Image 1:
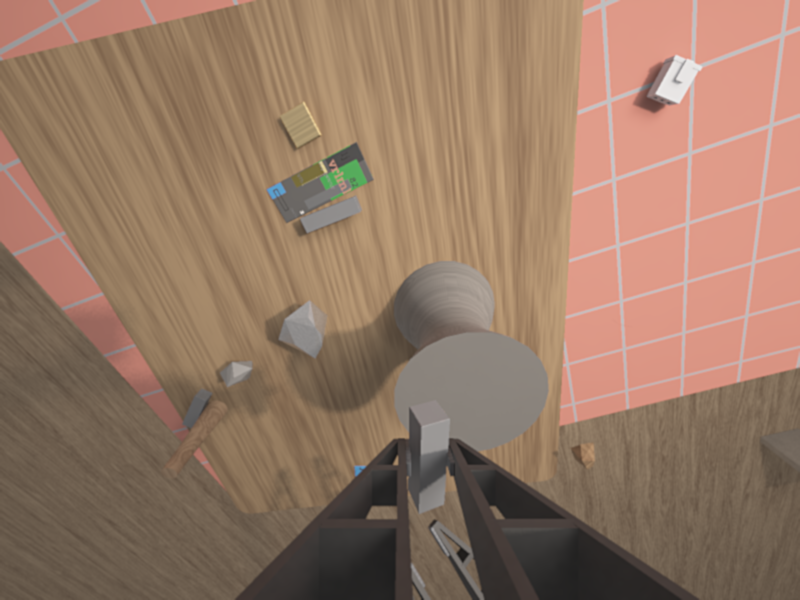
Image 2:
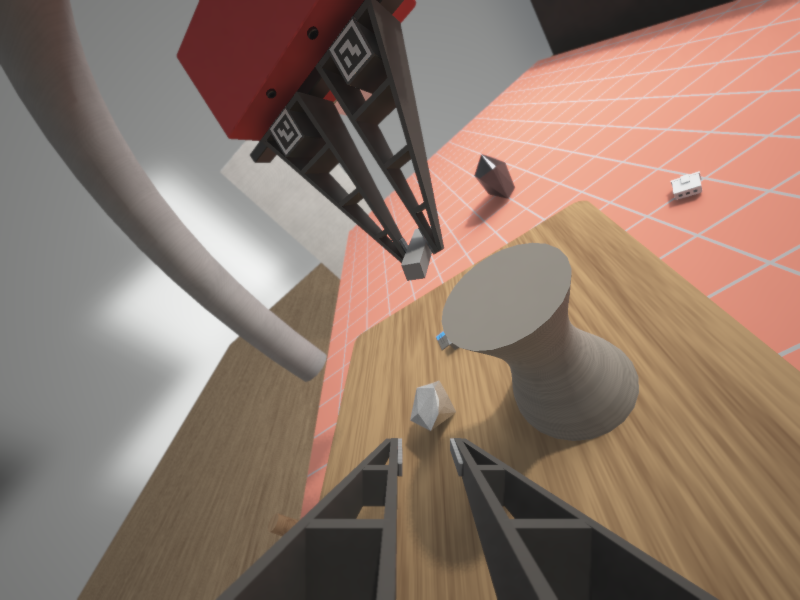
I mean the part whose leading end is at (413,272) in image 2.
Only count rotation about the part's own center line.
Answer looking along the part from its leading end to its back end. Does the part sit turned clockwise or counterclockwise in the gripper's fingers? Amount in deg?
Clockwise, 21°

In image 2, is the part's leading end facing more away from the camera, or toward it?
Toward

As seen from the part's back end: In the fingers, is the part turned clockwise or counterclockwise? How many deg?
Counterclockwise, 21°

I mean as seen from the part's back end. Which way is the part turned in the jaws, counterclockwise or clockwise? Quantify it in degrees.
Counterclockwise, 21°

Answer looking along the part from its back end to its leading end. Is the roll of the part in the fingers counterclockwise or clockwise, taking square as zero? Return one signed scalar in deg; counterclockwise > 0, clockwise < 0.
21

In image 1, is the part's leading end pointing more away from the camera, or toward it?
Away
